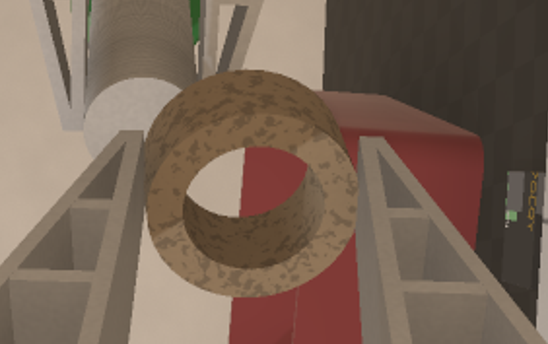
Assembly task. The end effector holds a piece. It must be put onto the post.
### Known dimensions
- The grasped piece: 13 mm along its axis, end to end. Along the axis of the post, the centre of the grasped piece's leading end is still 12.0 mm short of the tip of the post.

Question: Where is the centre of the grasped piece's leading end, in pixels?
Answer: (242, 159)
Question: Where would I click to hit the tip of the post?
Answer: (143, 131)
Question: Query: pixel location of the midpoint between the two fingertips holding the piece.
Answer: (250, 170)
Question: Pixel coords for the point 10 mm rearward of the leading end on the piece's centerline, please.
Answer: (251, 197)
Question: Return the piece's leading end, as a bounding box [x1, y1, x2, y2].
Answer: [142, 69, 342, 244]
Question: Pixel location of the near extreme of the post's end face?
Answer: (137, 77)
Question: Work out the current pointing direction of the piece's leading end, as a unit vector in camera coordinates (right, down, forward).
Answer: [-0.09, -0.49, 0.87]
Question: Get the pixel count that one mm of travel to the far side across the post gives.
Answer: 6.1
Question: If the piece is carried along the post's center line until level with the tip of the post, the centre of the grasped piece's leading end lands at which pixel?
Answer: (236, 118)
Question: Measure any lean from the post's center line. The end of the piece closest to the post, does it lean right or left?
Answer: It leans left.
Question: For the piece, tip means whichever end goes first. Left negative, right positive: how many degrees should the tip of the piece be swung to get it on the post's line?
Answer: 2°
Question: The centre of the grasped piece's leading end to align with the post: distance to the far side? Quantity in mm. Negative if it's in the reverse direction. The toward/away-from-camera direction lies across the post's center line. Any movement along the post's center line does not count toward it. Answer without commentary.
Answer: 0.7
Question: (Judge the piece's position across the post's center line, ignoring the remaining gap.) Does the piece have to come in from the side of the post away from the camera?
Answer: No
